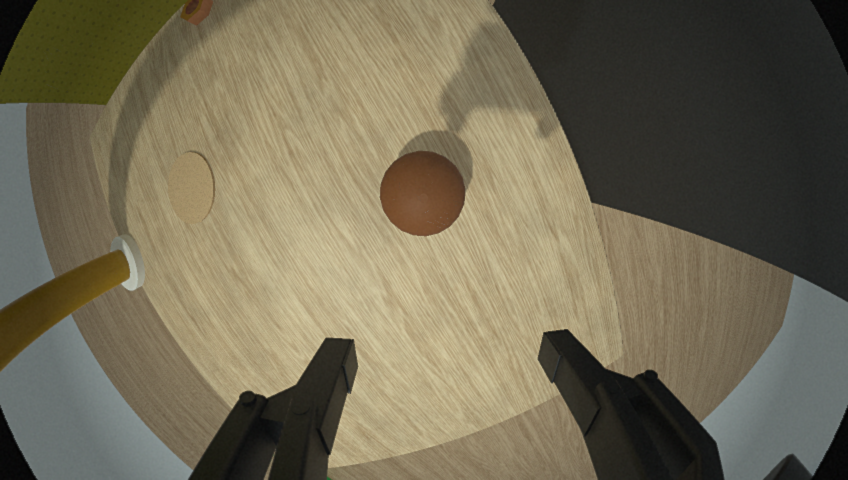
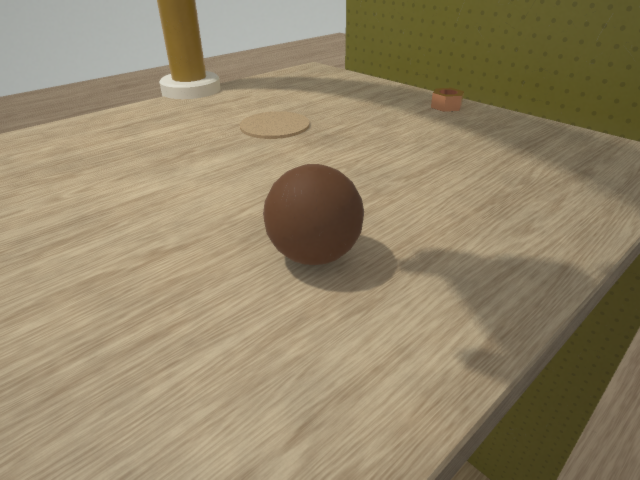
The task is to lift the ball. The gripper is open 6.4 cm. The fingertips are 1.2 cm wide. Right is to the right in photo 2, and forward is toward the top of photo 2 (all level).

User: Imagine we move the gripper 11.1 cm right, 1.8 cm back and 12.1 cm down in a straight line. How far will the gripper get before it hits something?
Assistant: All the way
